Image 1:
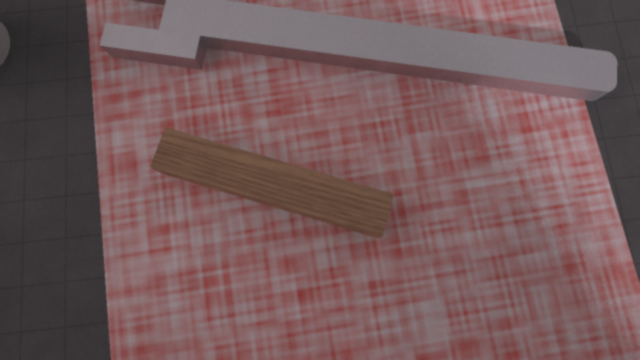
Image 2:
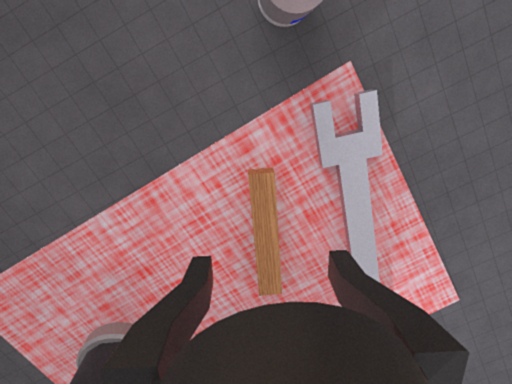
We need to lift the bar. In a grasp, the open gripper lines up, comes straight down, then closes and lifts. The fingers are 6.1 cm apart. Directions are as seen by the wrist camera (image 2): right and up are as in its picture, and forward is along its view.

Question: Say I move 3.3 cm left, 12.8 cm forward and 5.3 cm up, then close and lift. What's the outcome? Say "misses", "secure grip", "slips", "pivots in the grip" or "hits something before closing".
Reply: hits something before closing

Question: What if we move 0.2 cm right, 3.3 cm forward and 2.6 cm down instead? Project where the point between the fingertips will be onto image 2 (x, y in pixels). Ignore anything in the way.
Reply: [271, 296]

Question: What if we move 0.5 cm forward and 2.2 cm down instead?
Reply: [270, 305]

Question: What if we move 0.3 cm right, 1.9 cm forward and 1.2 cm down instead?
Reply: [274, 279]

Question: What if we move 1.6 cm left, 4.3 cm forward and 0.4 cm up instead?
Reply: [244, 245]

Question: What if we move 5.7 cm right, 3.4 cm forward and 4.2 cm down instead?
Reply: [358, 321]

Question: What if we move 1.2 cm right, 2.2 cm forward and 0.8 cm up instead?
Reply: [290, 244]

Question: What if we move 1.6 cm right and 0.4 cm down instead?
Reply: [300, 273]

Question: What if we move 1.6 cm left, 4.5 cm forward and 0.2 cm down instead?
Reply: [243, 254]
